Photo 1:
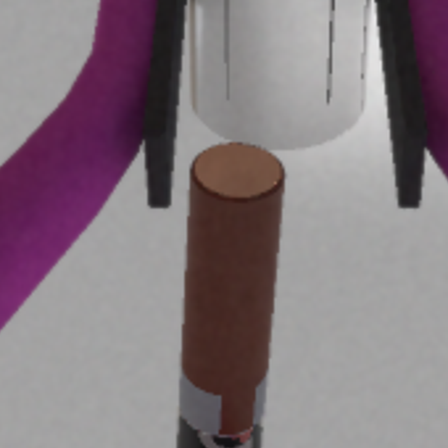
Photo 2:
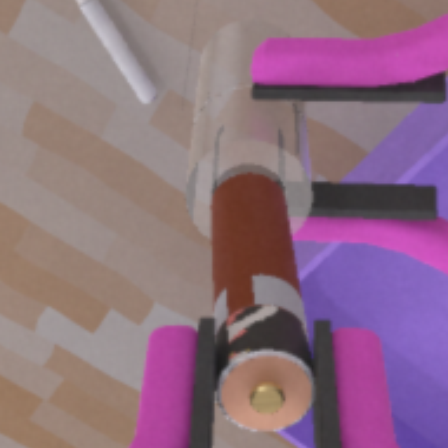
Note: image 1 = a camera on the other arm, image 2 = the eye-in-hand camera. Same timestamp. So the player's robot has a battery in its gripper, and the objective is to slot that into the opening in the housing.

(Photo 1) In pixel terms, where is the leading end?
[237, 168]

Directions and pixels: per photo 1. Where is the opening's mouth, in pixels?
[278, 93]

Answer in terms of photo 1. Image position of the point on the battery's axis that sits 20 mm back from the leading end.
[228, 308]

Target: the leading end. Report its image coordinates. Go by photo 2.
[248, 206]

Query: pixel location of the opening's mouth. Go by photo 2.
[248, 197]

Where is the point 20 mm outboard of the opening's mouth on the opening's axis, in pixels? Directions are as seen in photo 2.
[247, 271]

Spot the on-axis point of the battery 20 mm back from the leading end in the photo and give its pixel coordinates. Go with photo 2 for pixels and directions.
[255, 279]

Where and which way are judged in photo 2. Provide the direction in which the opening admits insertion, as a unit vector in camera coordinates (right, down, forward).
[0.02, -0.57, 0.82]

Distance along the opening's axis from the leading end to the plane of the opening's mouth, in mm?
10.1 mm

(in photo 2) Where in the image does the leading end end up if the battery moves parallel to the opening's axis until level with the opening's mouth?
[249, 171]

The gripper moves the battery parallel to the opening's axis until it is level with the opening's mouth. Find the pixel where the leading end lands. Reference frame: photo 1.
[237, 94]

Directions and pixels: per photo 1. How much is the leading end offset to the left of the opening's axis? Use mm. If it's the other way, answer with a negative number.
+4.3

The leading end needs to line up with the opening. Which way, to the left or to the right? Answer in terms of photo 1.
Right

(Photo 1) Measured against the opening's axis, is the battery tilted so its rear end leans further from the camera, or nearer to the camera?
Nearer

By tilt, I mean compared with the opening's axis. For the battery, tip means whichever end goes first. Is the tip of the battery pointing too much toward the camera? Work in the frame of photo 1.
No

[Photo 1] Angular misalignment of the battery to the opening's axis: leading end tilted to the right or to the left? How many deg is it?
3 degrees right

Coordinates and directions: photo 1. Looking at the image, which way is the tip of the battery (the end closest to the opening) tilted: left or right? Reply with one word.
right
